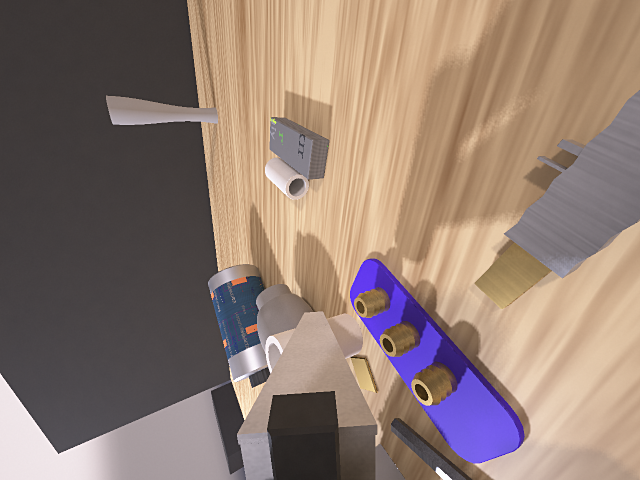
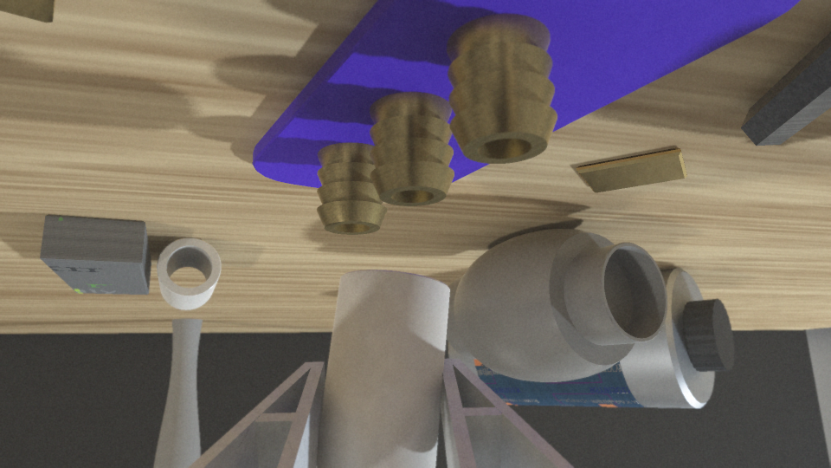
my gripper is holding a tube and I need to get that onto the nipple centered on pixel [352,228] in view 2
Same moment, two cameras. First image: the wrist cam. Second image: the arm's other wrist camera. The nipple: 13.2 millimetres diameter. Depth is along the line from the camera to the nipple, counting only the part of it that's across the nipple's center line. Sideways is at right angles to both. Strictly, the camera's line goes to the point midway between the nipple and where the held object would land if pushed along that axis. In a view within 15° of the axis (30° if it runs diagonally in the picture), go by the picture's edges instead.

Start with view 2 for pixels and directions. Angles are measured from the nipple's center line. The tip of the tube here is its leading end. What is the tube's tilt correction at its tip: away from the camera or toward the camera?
The tip needs 4° toward the camera.

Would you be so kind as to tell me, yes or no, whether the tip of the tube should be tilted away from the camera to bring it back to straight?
No

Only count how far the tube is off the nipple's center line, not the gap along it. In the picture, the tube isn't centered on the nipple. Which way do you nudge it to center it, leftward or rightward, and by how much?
Leftward, 7.6 mm

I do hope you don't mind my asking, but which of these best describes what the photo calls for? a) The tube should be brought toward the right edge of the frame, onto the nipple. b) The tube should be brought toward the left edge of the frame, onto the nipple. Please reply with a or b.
b

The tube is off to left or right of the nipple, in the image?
Right

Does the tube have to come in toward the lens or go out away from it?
out

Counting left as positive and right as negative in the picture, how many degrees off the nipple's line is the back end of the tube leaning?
7°

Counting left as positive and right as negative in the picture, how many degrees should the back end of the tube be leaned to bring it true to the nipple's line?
-7°

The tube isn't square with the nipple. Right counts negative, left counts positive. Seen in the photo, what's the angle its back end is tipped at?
7°
